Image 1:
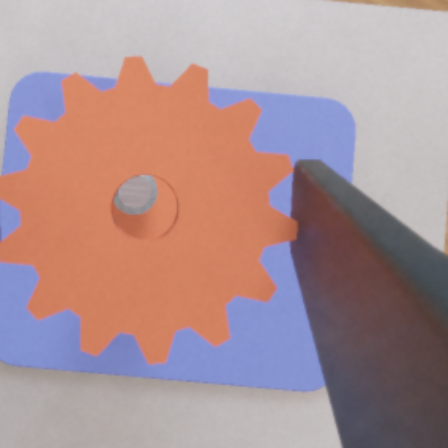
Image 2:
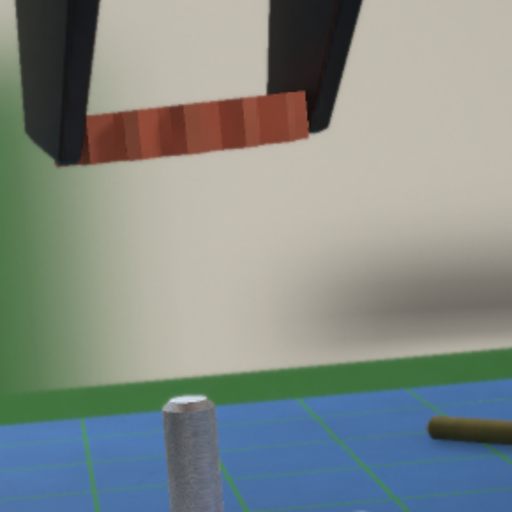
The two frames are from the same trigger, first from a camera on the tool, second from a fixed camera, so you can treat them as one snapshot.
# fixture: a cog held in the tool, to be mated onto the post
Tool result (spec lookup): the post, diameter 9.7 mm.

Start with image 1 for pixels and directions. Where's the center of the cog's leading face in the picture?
[145, 207]
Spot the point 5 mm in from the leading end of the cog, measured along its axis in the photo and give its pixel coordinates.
[145, 207]
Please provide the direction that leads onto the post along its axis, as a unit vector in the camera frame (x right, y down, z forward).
[-0.02, 0.06, 1.00]
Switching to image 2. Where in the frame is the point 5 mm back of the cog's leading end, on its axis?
[177, 123]
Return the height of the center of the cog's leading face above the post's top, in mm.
44.3 mm
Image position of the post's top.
[188, 399]
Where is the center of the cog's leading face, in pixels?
[180, 152]
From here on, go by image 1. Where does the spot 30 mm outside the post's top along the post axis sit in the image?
[135, 193]
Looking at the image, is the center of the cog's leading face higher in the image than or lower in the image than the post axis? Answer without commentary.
lower
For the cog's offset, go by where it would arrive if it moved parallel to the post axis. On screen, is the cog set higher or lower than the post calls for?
lower
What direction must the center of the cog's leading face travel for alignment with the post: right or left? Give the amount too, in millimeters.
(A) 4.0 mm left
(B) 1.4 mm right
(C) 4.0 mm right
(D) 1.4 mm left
D
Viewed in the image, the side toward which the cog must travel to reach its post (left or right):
Left
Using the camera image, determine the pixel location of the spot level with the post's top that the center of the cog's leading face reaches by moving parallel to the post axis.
[141, 200]
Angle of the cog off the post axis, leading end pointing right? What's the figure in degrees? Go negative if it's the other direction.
1.0
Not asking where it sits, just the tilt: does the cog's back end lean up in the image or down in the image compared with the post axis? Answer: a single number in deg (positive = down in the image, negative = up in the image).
-0.5
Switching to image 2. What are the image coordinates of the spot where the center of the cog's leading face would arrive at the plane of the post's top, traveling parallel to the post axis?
[200, 399]
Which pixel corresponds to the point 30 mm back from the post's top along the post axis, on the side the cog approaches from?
[174, 233]
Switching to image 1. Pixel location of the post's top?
[134, 191]
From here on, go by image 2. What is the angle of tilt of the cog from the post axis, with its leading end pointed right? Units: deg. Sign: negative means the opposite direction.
1.1
